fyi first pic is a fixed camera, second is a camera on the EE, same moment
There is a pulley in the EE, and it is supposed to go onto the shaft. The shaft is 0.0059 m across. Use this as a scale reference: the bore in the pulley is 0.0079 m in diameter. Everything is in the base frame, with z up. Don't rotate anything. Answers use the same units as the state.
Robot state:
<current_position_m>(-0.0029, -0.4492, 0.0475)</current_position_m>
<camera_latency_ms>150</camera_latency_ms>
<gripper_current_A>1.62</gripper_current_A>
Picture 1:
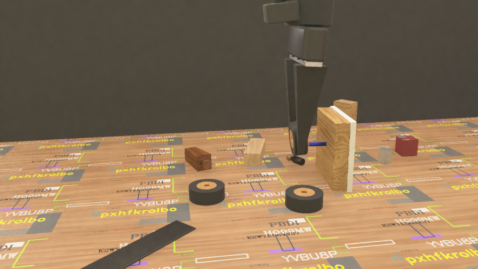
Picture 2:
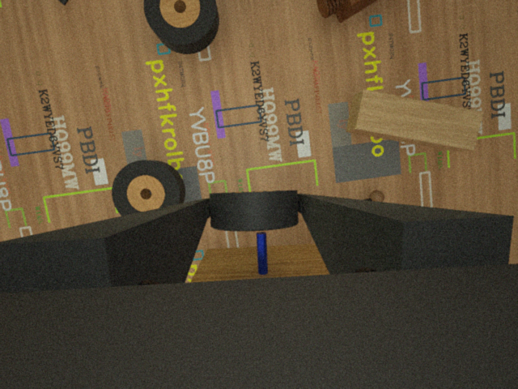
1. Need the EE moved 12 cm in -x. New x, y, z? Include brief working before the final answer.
Now at (-0.0029, -0.4492, 0.0475)
Move by (-0.1200, 0.0000, 0.0000)
x: -0.0029 - 0.1200 = -0.1229
y: -0.4492 + 0.0000 = -0.4492
z: 0.0475 + 0.0000 = 0.0475
Answer: (-0.1229, -0.4492, 0.0475)
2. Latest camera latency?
150 ms
